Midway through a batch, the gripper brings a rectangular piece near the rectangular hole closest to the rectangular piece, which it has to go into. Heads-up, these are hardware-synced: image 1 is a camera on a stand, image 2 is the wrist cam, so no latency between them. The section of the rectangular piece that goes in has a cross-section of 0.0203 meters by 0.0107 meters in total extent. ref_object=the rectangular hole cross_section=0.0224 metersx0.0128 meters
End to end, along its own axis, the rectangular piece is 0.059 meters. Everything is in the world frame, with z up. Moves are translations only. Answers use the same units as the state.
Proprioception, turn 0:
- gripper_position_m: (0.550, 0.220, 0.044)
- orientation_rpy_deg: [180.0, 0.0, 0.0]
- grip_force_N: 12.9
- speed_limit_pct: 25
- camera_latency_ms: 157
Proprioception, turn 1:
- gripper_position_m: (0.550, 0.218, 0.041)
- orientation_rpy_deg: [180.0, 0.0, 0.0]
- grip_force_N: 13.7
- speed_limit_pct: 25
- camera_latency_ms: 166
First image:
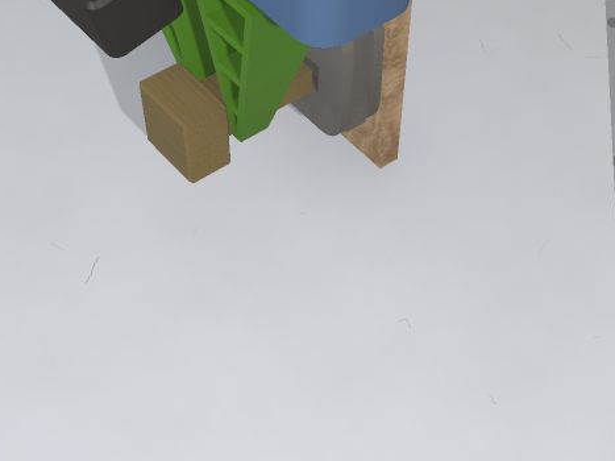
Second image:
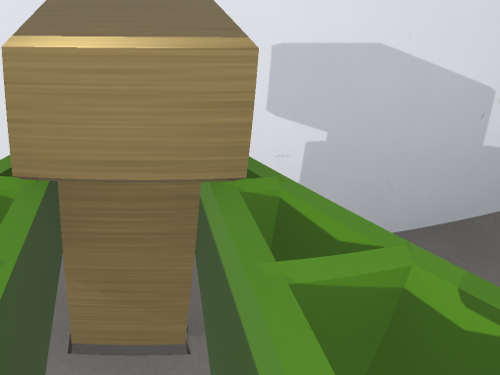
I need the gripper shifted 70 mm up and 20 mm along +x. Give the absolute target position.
(0.570, 0.218, 0.111)
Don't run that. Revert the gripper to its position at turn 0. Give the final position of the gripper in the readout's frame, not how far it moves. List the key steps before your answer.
Now at (0.550, 0.218, 0.041)
Move by (0.000, 0.002, 0.003)
x: 0.550 + 0.000 = 0.550
y: 0.218 + 0.002 = 0.220
z: 0.041 + 0.003 = 0.044
Answer: (0.550, 0.220, 0.044)
